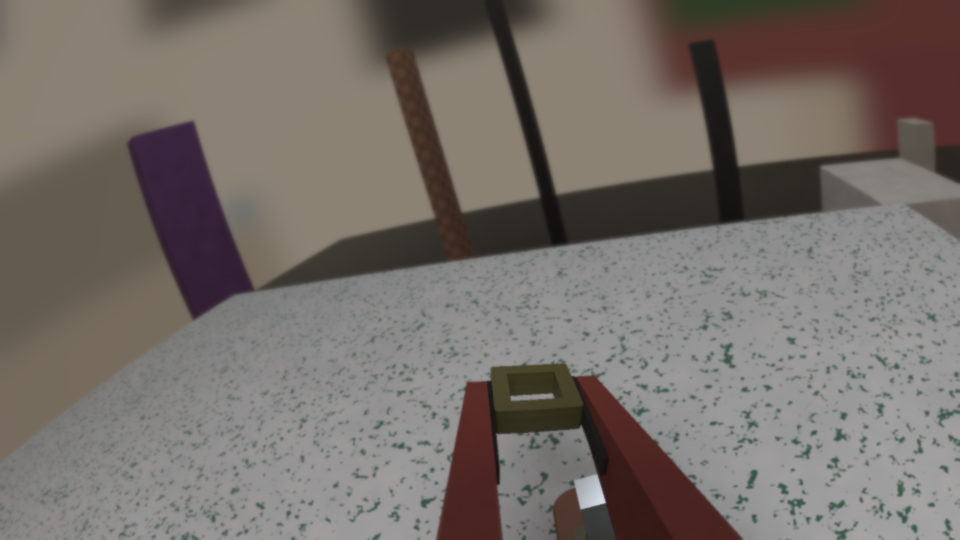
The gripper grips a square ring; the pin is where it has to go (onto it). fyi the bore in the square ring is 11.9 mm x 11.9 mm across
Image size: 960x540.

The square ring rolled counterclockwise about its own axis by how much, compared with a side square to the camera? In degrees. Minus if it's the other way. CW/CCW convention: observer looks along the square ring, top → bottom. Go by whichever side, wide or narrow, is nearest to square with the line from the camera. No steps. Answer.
+9
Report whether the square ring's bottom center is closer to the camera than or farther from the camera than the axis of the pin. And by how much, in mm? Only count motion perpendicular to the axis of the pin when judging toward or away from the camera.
2 mm farther
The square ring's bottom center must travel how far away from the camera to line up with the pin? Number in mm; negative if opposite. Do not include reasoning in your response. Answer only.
-2
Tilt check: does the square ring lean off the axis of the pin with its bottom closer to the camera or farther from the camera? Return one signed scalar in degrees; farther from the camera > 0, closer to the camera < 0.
-2
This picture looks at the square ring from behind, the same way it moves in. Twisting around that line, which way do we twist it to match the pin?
Clockwise.
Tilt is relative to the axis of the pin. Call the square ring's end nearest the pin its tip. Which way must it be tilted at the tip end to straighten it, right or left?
right
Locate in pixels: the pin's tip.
(596, 489)
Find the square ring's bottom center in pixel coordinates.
(532, 408)
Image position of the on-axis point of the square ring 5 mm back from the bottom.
(533, 391)
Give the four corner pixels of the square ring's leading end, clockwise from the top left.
(490, 388), (564, 384), (581, 429), (494, 435)
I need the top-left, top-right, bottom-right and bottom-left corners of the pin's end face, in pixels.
(573, 480), (611, 470), (620, 498), (580, 509)
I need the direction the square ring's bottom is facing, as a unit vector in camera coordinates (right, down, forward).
[0.02, 0.95, 0.30]
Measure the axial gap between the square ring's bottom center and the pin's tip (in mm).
34
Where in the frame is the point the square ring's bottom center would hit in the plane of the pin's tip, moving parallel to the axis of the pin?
(557, 493)
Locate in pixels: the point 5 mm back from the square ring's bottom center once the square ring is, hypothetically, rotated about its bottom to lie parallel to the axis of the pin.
(528, 392)
